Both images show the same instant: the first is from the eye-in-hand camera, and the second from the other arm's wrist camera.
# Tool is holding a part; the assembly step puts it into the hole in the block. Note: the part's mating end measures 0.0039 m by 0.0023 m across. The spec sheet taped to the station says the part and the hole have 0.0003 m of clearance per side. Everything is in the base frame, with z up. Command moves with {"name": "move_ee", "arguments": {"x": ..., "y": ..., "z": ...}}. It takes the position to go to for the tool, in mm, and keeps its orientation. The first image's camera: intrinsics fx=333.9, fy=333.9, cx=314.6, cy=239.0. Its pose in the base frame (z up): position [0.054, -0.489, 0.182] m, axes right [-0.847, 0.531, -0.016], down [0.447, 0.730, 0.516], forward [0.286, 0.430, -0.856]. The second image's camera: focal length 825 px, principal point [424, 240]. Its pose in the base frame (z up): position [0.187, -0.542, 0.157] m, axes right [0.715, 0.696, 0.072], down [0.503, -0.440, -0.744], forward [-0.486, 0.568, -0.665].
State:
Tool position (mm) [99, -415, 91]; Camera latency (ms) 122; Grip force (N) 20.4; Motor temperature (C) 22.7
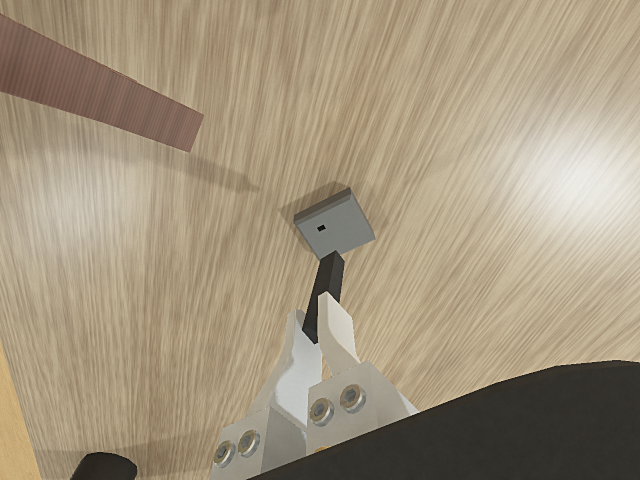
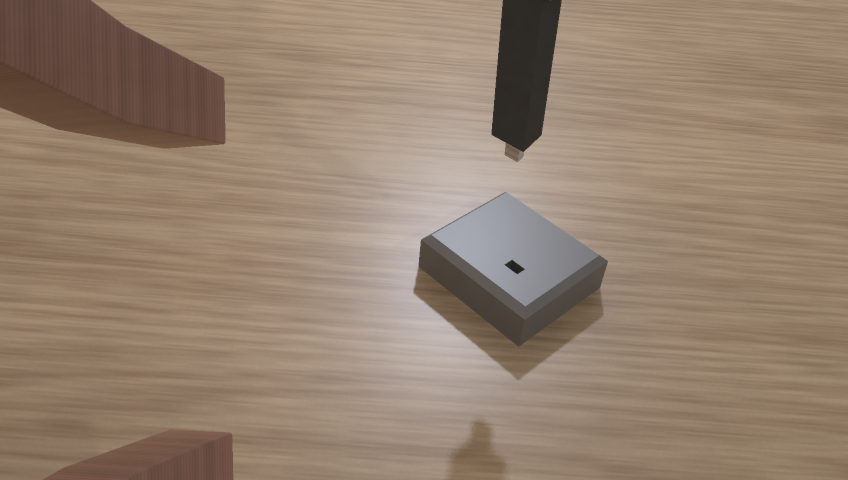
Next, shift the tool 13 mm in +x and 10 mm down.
{"name": "move_ee", "arguments": {"x": 112, "y": -415, "z": 81}}

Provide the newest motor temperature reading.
22.7 C
